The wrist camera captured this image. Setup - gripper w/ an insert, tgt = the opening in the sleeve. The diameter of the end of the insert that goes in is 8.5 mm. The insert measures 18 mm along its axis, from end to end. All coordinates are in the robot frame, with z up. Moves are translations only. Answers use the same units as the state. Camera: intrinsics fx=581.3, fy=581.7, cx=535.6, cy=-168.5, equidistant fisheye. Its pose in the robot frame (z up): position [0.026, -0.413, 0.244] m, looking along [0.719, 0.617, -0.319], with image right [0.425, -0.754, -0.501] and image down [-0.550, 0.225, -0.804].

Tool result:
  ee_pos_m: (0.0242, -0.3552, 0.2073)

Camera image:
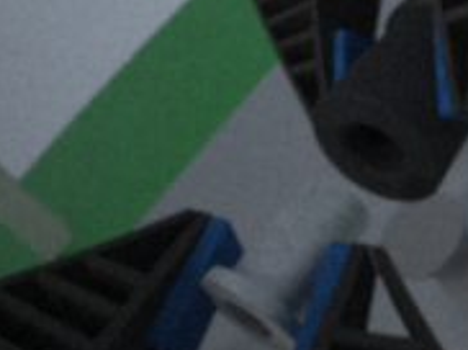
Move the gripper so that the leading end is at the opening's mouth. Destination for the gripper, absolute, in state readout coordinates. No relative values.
(0.0335, -0.3486, 0.2032)
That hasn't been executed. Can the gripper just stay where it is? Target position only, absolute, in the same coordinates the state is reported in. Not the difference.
(0.0242, -0.3552, 0.2073)
